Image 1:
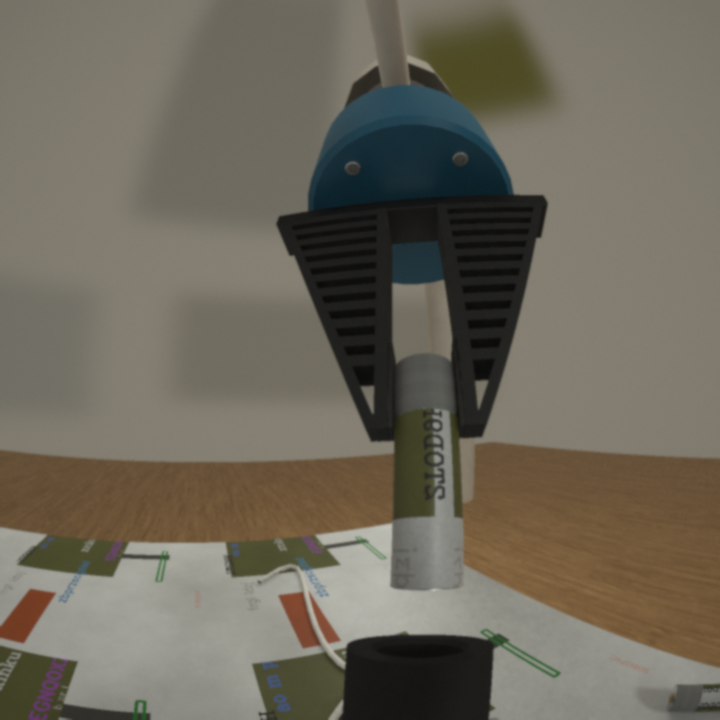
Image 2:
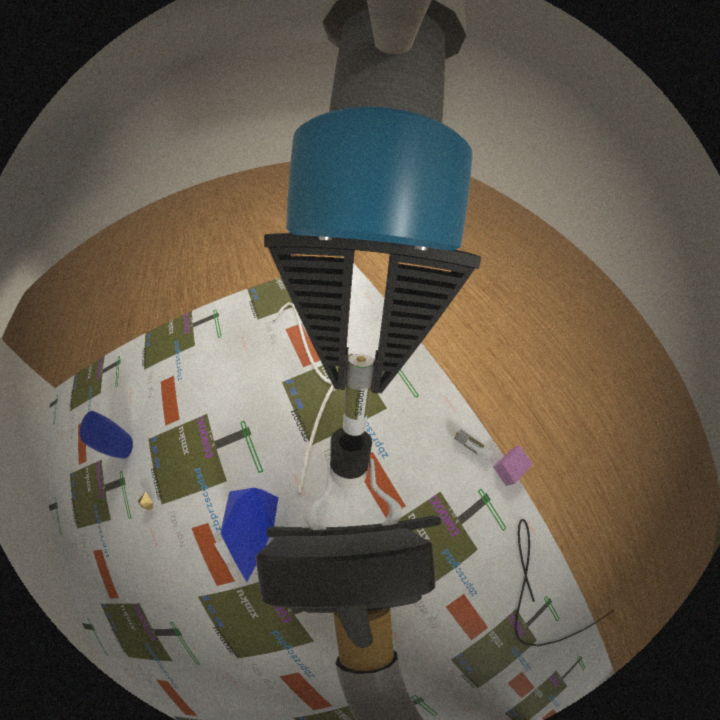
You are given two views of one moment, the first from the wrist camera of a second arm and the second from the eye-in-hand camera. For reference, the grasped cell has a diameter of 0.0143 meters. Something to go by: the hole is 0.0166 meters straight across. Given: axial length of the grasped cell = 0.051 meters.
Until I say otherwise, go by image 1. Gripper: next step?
Shift the grasped cell 0.9 mm left. Then guide it straight in.
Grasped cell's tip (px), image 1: (426, 588)
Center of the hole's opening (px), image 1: (420, 646)
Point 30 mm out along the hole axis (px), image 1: (423, 502)
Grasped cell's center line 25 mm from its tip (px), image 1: (427, 469)
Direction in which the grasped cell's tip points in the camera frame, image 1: [-0.05, 0.84, -0.54]
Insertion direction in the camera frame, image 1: [-0.05, 0.84, -0.54]
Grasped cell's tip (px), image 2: (354, 427)
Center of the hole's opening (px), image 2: (351, 440)
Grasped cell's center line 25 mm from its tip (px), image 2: (357, 397)
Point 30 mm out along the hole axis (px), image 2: (354, 407)
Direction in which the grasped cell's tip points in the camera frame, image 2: [-0.09, 0.86, 0.50]
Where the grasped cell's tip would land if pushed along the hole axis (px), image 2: (352, 440)
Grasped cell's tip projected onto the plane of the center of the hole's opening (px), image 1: (424, 646)

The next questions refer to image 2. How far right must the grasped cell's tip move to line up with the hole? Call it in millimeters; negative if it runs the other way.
-0.9
